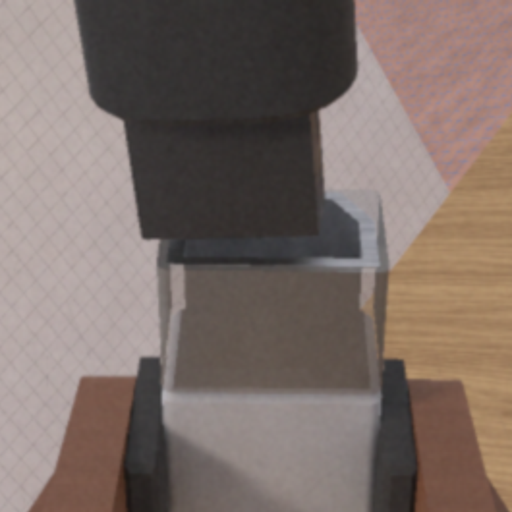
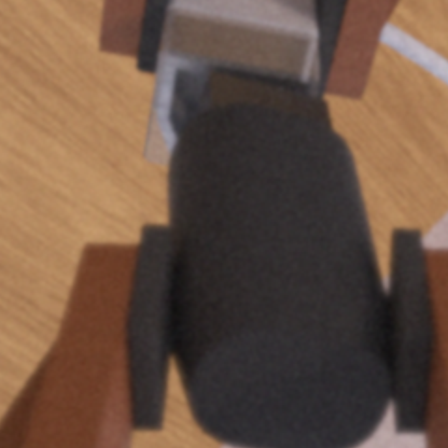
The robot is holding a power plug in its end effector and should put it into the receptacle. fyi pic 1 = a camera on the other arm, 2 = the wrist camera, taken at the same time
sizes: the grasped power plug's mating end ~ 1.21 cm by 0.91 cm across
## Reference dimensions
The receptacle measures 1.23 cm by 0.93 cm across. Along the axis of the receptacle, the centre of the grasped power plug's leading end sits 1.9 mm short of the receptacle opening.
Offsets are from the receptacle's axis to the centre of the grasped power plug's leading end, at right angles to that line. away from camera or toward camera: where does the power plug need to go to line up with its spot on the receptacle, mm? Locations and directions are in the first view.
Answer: away from camera, 1 mm
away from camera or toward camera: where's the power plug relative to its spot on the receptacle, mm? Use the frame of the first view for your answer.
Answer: toward camera, 1 mm
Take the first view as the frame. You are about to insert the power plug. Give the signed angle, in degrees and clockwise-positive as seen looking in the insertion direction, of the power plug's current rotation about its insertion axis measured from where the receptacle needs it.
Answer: +6.3°
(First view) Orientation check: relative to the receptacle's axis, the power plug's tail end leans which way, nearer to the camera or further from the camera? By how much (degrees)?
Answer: 0.4° further
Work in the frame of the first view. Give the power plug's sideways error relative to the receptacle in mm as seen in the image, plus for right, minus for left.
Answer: -2 mm
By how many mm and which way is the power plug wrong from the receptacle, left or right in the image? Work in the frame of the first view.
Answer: 2 mm left
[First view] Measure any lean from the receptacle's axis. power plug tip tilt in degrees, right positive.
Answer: 5.2
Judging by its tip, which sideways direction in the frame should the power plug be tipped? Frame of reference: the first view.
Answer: Left
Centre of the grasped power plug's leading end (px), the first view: (238, 210)
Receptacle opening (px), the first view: (273, 227)
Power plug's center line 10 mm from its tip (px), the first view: (223, 71)
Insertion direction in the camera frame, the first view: [-0.02, 0.80, 0.60]
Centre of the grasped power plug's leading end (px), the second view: (255, 123)
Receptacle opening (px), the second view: (229, 120)
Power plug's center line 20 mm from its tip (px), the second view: (270, 236)
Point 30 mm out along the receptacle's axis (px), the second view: (216, 291)
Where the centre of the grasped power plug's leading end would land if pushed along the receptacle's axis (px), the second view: (255, 114)
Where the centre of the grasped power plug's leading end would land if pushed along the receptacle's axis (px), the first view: (238, 234)
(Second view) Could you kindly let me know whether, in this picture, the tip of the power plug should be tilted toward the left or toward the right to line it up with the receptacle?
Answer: The tip should be tilted toward the right.
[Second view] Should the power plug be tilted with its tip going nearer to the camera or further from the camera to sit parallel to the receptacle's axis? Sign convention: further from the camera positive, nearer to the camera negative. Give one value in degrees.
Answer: 0.9
